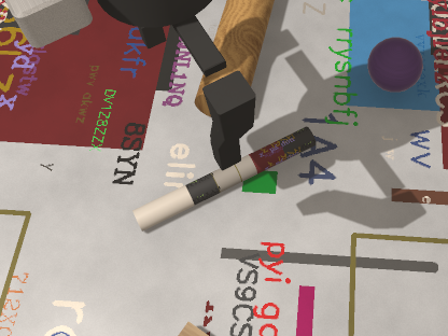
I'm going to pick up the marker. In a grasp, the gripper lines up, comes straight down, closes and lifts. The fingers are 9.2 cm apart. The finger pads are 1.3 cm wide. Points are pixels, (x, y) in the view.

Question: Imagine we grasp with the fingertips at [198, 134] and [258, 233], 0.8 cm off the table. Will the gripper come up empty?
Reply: No.
